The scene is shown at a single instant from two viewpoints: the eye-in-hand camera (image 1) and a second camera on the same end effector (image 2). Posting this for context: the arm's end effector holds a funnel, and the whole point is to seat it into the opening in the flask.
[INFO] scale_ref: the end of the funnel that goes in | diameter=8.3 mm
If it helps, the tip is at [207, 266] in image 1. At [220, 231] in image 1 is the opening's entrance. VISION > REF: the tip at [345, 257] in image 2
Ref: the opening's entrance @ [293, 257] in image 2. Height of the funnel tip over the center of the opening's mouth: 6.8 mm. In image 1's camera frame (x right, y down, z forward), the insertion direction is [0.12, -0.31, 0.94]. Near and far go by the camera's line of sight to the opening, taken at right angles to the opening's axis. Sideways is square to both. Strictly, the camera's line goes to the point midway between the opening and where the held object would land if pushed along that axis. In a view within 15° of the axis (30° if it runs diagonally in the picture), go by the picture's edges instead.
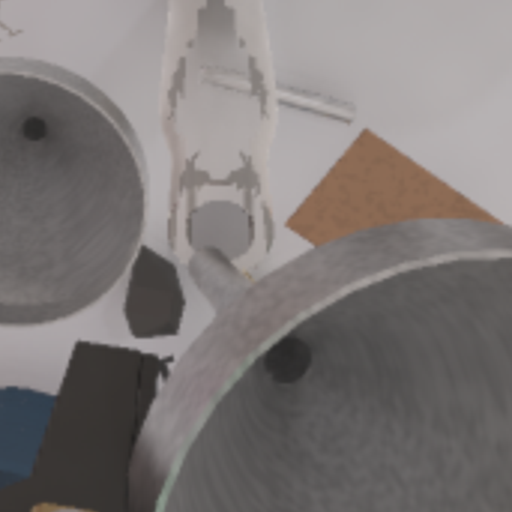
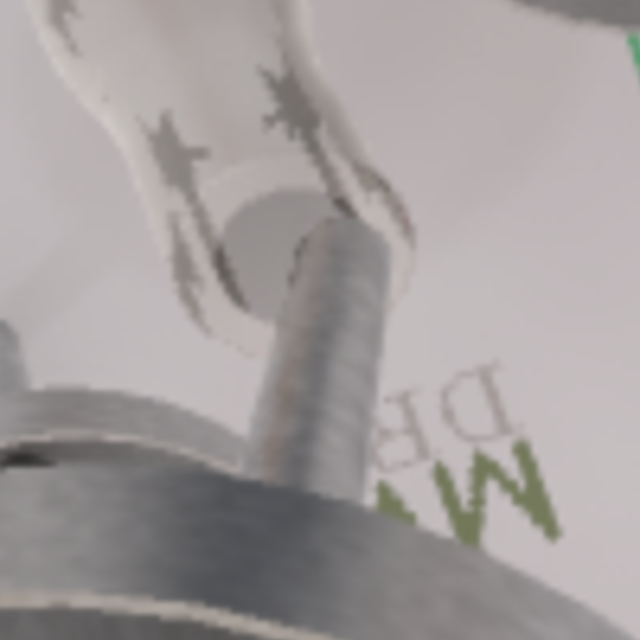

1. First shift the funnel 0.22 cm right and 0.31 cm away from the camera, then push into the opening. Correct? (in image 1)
Not yet. That move goes the wrong way. Tilt the funnel's back end 17 degrees left and 6 degrees away from the camera, pivoting on its tip. Shift the funnel 0.22 cm right and 0.31 cm toward the camera. Then guide it straight in.
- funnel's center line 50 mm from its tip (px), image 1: [321, 399]
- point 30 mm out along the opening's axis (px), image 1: [222, 319]
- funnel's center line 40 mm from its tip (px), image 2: [282, 580]
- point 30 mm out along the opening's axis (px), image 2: [385, 447]
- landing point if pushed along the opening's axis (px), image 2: [325, 220]
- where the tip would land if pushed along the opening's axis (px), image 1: [207, 248]
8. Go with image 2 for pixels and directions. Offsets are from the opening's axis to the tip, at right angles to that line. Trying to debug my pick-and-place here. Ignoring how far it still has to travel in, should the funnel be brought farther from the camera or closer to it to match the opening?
Farther
